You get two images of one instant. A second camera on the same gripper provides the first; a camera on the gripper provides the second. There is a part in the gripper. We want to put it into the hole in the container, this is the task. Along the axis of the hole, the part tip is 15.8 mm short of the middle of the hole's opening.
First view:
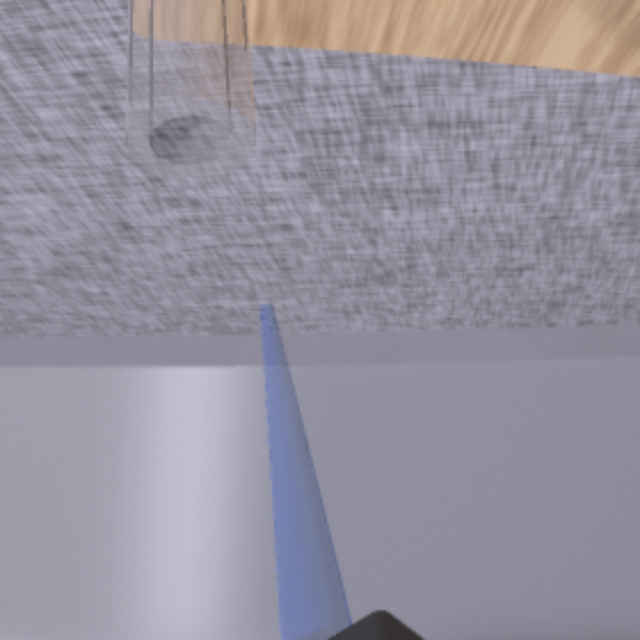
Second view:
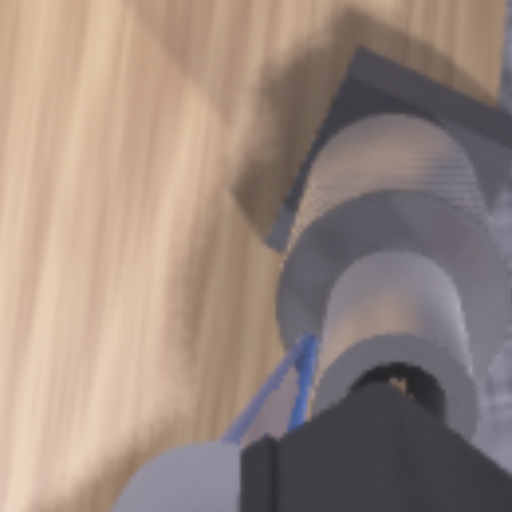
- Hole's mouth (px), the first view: (190, 141)
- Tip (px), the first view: (266, 307)
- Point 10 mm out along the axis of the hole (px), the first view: (192, 217)
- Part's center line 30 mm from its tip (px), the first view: (307, 568)
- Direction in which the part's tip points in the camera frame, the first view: [-0.11, -0.82, 0.57]
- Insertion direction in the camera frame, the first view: [-0.03, -0.86, 0.51]
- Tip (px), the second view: (307, 342)
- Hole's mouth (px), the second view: (395, 412)
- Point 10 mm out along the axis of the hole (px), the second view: (395, 445)
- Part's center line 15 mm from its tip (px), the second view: (280, 404)
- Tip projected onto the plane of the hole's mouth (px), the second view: (315, 300)
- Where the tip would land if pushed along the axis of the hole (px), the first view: (259, 188)

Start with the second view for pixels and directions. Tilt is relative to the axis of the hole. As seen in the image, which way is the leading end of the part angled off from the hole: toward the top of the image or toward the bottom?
top

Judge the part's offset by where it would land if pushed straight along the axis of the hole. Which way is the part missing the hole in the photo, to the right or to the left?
It's missing it to the left.

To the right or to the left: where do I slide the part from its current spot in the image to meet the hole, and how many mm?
To the right, 7.0 mm

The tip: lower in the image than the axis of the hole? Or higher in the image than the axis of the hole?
Higher

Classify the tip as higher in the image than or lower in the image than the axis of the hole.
Higher
